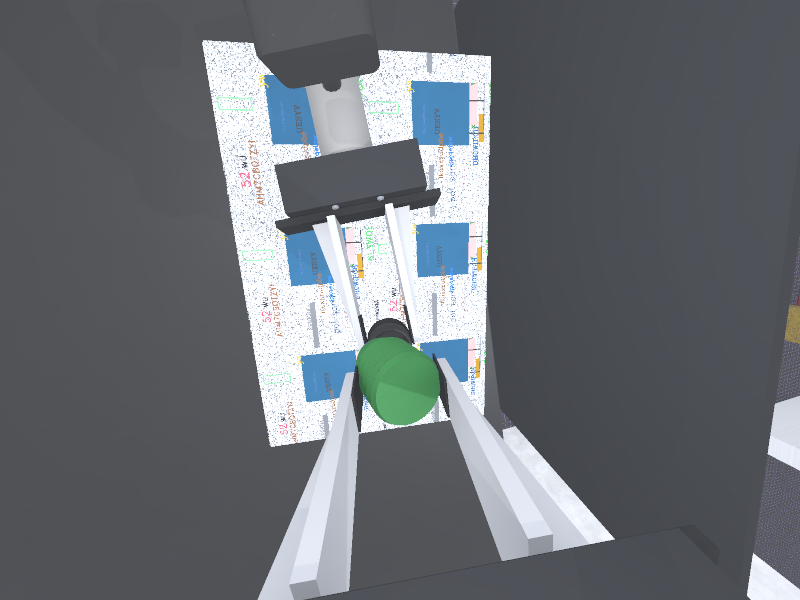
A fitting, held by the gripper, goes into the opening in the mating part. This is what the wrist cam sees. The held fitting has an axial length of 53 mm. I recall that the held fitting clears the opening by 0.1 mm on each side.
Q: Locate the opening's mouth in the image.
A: (390, 349)
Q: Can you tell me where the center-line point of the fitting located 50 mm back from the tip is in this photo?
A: (407, 388)
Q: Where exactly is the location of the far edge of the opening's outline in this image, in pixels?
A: (392, 365)
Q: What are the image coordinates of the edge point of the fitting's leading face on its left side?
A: (357, 362)
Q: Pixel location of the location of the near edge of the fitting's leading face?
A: (373, 339)
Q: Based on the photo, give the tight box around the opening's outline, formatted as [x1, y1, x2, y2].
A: [372, 331, 408, 366]
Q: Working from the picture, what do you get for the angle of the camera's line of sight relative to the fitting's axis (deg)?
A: 28.3 deg
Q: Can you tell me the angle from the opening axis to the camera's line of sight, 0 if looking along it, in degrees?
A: 23.5 deg
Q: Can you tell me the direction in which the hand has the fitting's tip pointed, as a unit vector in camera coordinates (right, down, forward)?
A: [-0.42, -0.15, 0.90]
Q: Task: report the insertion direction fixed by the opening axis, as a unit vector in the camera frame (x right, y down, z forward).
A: [-0.10, -0.23, 0.97]
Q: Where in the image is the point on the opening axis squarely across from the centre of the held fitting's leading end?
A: (392, 358)
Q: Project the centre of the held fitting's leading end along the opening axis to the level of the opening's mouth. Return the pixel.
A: (375, 348)
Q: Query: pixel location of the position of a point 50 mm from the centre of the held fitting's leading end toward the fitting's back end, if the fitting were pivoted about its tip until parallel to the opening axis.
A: (377, 397)
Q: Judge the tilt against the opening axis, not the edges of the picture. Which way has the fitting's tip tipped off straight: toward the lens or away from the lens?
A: Away from the lens, by 1.7°.
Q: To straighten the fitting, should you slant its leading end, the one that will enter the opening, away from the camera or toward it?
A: toward
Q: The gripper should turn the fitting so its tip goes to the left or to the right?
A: So the tip goes to the right.
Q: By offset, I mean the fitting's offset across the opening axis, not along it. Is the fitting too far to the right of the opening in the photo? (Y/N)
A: N
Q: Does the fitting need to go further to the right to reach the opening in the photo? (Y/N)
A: Y
